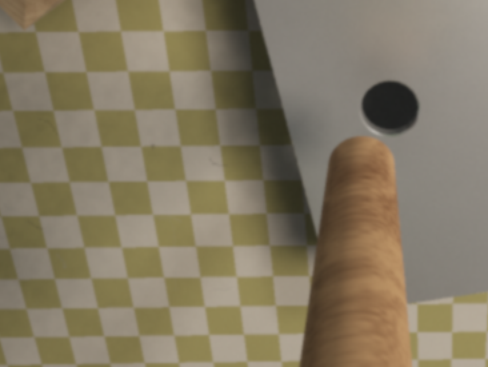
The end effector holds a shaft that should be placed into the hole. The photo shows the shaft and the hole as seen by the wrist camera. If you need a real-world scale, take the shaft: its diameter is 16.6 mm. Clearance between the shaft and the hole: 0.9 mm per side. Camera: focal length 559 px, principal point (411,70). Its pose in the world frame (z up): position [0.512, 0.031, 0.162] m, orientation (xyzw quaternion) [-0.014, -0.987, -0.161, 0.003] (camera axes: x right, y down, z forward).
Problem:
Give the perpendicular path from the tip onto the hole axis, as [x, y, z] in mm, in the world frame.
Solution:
[-6.1, 0.4, 0.0]
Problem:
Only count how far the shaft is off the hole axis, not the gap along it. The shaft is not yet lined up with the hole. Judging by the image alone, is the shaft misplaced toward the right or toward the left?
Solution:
Toward the left
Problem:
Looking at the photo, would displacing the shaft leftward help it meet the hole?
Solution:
No
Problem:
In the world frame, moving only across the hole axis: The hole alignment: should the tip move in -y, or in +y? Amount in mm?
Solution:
0.4 mm +y
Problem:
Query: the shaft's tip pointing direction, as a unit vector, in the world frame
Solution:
[0.06, -0.01, -1.00]
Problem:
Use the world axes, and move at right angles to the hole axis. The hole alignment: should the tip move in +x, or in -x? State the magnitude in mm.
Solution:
6.1 mm -x
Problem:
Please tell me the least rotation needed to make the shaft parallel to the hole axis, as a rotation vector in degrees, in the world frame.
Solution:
[1, 3, 0]
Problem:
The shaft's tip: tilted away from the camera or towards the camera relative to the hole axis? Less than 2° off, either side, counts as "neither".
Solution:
neither
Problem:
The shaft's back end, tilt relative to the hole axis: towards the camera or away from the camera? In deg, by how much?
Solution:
0°
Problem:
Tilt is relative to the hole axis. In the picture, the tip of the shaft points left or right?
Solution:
left
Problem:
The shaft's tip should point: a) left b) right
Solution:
b
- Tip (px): (361,165)
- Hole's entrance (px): (389,108)
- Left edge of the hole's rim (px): (360,105)
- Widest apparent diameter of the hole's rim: 58 px
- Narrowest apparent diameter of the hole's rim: 53 px
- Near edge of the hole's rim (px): (392,81)
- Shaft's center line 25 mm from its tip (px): (360,223)
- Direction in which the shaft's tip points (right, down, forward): [-0.07, -0.32, 0.94]
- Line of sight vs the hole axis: 23°
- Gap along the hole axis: 37.9 mm
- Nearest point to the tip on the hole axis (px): (385,166)
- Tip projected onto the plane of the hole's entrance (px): (370,108)
